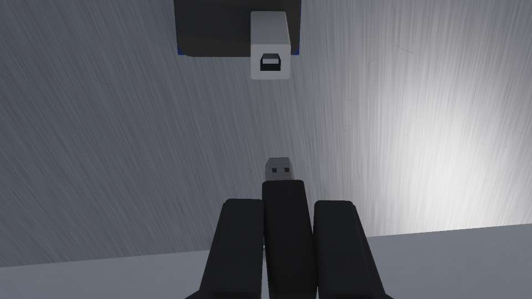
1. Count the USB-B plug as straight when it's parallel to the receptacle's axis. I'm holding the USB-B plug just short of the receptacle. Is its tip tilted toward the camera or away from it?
Toward the camera.

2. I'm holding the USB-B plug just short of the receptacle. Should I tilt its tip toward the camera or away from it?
Away from the camera.

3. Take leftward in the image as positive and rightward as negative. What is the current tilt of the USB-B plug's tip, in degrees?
2.1°

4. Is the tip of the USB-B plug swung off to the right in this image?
No.

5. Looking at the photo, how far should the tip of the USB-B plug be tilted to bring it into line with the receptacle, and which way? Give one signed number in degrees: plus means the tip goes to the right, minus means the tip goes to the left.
2.1°
